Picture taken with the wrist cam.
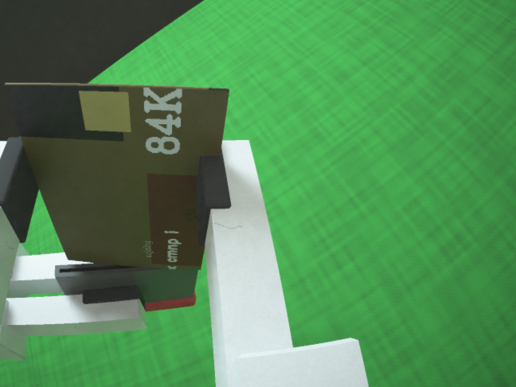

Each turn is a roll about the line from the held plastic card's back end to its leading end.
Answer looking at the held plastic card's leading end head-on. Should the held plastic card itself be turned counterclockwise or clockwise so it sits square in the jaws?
clockwise
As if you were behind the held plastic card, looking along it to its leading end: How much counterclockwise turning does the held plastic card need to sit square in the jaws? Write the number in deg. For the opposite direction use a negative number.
4
